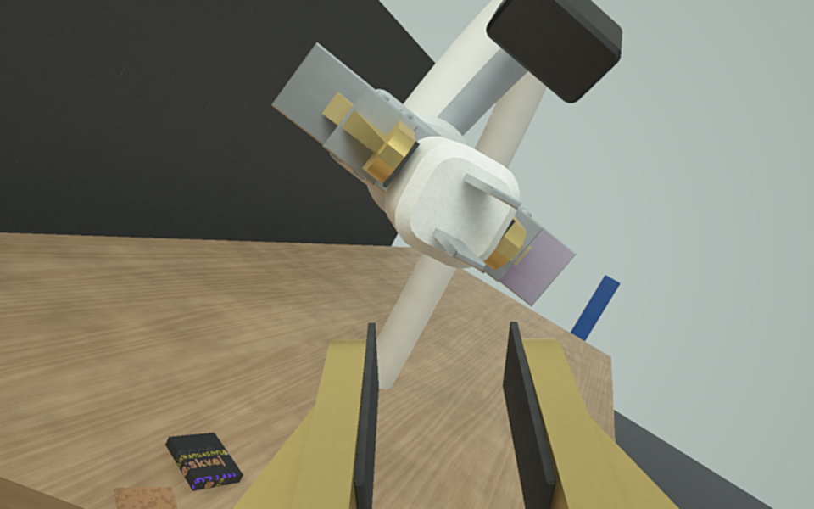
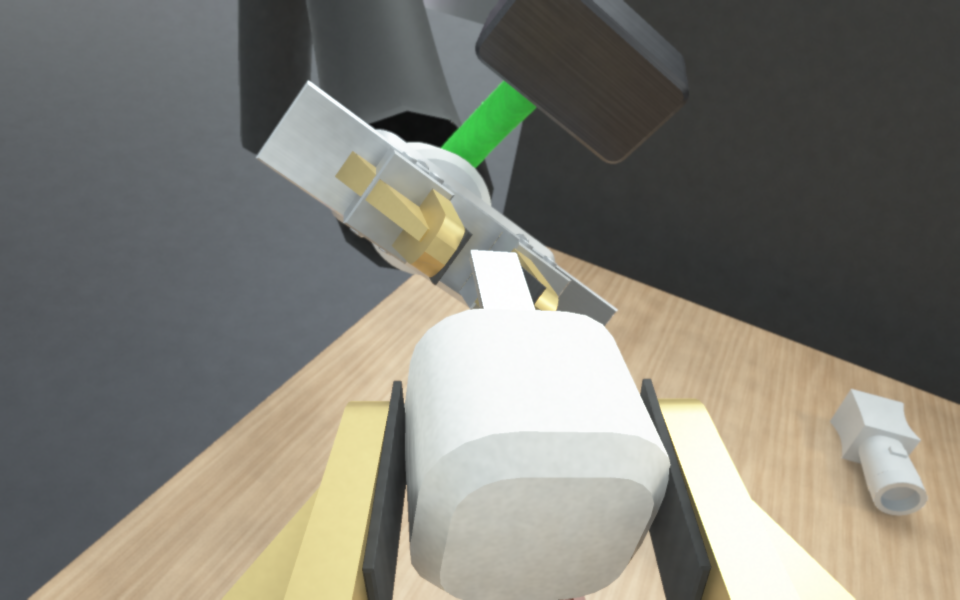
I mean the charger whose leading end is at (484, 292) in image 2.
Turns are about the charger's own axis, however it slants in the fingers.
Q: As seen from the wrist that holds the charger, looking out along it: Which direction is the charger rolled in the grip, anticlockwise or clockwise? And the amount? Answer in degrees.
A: clockwise, 10 deg
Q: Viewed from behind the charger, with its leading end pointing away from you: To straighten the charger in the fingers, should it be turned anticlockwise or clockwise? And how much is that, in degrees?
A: anticlockwise, 10 deg
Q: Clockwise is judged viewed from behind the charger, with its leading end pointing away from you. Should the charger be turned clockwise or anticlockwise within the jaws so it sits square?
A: anticlockwise
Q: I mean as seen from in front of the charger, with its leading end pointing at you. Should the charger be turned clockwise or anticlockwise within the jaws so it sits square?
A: clockwise
